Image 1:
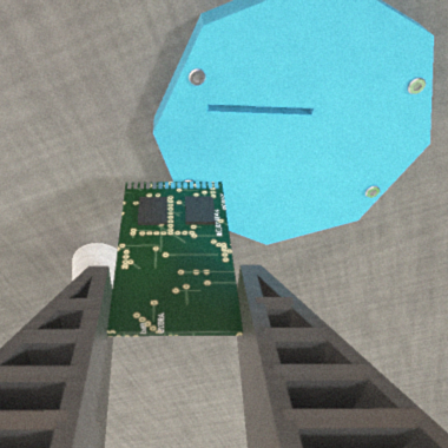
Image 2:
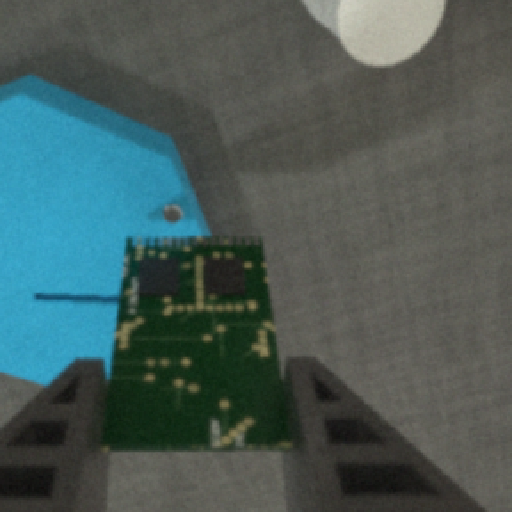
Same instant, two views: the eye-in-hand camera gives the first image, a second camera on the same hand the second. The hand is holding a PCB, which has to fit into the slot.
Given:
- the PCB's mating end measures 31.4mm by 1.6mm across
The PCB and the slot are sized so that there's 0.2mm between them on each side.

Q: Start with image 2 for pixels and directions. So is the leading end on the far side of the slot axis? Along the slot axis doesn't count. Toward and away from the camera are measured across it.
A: No

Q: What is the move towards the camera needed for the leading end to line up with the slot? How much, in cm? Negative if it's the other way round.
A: -2.52

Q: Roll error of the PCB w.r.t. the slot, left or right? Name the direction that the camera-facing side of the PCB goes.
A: Left

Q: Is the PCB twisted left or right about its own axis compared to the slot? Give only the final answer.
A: Left
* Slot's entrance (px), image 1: [260, 110]
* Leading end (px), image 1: [173, 183]
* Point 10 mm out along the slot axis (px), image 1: [265, 126]
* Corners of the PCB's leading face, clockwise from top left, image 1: [125, 181], [222, 180], [221, 185], [126, 186]
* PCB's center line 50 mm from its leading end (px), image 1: [174, 295]
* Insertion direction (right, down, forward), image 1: [0.00, -0.71, 0.70]
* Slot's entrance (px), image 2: [95, 299]
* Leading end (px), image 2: [194, 239]
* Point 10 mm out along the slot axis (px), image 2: [91, 324]
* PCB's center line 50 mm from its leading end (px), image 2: [195, 394]
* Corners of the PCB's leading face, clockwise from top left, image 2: [126, 236], [261, 235], [261, 241], [127, 242]
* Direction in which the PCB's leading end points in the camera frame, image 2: [0.00, -0.71, 0.70]
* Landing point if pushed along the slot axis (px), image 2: [194, 226]
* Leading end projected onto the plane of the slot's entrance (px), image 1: [173, 174]
